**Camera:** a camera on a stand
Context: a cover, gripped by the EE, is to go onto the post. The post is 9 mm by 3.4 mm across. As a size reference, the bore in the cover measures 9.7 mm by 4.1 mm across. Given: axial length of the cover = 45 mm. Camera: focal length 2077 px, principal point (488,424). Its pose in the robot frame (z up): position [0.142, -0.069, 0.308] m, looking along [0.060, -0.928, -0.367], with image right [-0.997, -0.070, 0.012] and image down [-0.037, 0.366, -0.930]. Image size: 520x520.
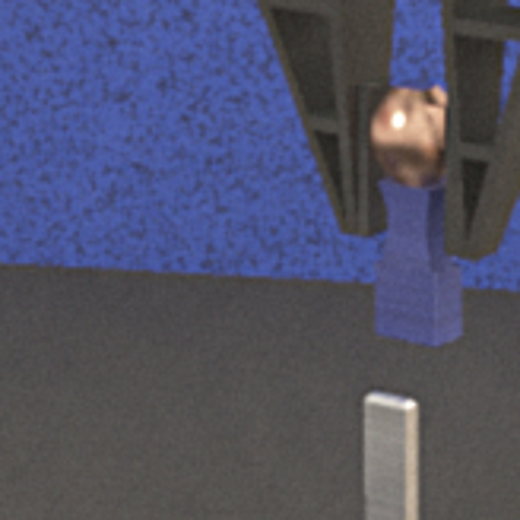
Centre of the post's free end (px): (390,397)
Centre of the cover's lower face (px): (418,335)
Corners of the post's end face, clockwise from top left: (371,394), (376,392), (410,400), (404,403)
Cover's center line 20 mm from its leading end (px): (417,226)
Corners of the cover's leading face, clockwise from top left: (374,334), (401,322), (462,336), (436,348)
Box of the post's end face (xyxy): [371, 392, 410, 403]
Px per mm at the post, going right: 5.6
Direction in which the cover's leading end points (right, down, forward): [0.00, 0.93, 0.36]
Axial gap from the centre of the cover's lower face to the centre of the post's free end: 1.0 cm
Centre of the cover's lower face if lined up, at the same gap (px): (390,343)
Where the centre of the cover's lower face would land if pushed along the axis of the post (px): (418,388)

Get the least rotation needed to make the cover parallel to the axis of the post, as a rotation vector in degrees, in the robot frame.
[0, -1, 0]

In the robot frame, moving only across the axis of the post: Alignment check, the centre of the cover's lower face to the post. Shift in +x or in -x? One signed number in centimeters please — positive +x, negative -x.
0.4

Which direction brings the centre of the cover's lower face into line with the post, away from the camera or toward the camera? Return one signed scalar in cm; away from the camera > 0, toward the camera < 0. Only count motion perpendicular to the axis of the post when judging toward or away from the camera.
-0.5

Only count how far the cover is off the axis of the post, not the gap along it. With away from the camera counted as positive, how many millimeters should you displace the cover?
-5 mm

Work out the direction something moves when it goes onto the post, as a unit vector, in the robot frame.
[0.00, 0.00, -1.00]

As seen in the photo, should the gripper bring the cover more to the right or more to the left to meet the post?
It should bring it more to the left.

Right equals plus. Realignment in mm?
-5 mm

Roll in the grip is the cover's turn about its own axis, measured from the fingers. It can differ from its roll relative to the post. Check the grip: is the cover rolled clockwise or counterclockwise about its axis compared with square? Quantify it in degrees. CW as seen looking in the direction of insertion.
0 degrees

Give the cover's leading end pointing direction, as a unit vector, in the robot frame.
[-0.01, 0.00, -1.00]
